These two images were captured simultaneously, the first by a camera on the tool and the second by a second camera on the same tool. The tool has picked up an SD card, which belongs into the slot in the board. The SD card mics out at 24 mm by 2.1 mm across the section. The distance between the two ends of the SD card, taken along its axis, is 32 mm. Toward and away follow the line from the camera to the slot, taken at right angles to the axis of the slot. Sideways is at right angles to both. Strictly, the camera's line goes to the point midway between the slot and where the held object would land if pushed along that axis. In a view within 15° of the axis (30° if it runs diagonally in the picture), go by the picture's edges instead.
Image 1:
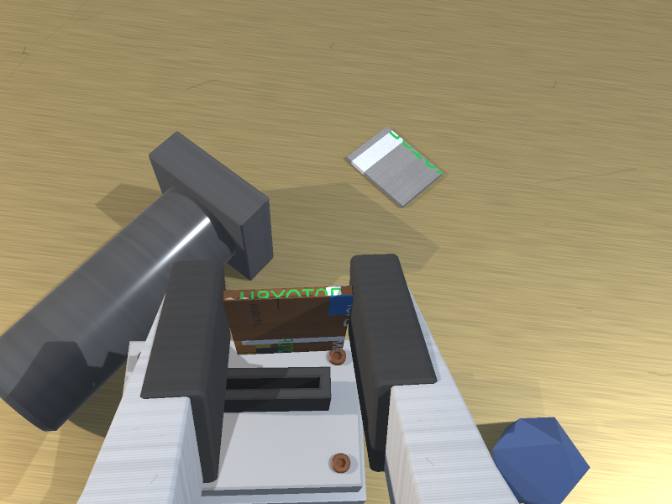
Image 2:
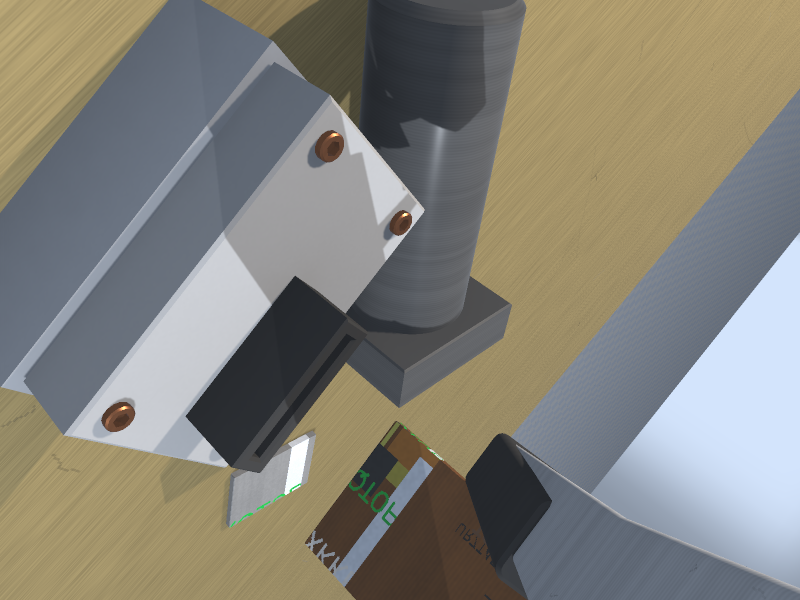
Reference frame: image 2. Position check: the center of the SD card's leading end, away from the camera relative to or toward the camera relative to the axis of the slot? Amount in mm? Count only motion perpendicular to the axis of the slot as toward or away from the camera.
away, 5 mm
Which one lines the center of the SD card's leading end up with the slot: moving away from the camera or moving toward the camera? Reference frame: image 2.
toward
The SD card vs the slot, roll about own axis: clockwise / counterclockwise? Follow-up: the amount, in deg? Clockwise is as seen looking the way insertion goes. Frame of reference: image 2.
counterclockwise, 2°
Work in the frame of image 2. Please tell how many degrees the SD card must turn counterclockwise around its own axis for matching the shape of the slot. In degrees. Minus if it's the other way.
-2
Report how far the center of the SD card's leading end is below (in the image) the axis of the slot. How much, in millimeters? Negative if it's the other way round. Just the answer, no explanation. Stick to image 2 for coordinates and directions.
4
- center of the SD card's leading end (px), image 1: [290, 348]
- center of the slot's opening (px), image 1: [270, 382]
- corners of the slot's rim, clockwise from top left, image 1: [220, 378], [320, 376], [320, 387], [220, 388]
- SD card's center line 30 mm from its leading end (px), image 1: [288, 297]
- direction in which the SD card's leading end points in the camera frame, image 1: [-0.06, 0.46, 0.89]
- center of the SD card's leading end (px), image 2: [352, 481]
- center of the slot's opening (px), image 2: [303, 399]
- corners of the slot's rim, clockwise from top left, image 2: [346, 337], [353, 341], [261, 460], [252, 457]
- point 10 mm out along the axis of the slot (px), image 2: [343, 436]
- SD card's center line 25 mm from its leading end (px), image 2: [469, 596]
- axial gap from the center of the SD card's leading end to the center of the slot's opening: 14 mm
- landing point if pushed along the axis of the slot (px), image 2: [297, 427]
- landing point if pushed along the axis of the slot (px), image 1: [290, 366]
